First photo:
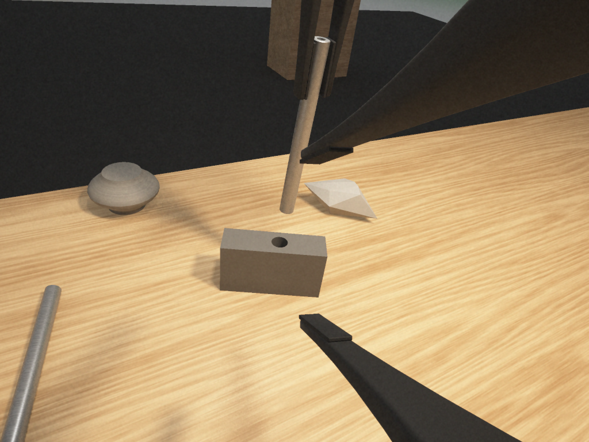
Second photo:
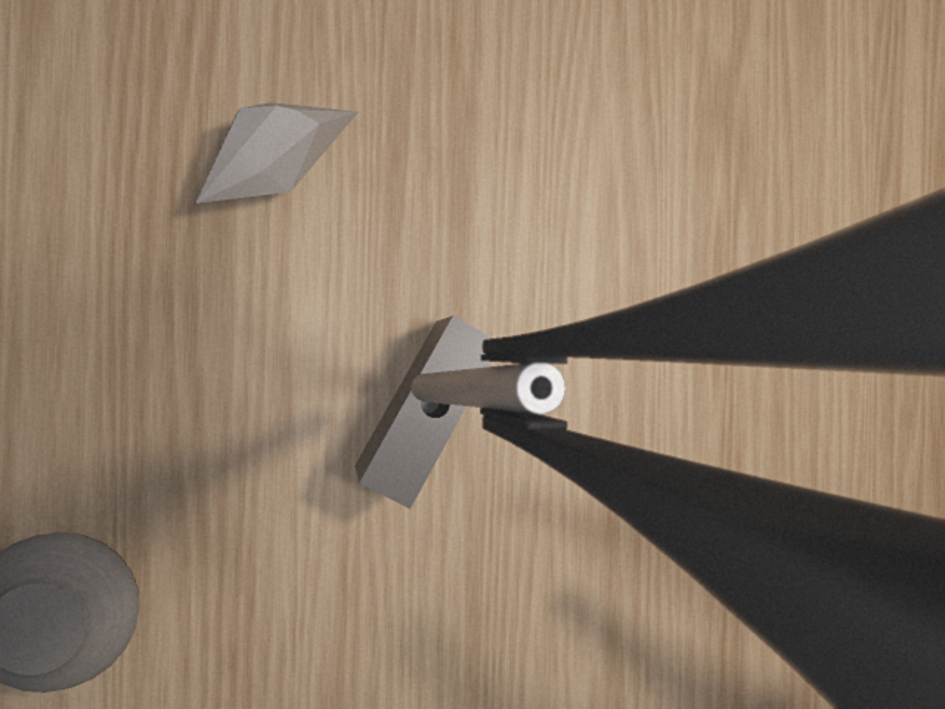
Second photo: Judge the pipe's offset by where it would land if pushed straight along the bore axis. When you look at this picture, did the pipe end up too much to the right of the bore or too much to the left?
left

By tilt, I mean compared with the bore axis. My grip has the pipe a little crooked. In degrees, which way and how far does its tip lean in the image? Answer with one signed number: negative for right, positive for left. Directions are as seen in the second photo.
3°

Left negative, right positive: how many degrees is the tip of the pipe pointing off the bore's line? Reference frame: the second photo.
-3°

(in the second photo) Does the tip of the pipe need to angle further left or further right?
Further right

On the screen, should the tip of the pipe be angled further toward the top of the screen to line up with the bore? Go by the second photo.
Yes

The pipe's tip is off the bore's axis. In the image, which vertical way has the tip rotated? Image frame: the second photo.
Down

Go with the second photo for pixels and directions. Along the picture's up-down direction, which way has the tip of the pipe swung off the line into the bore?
Downward

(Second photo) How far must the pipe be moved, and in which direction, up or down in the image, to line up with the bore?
7.2 mm down

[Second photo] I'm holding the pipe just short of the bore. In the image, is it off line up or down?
up

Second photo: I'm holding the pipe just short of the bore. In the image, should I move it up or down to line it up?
down
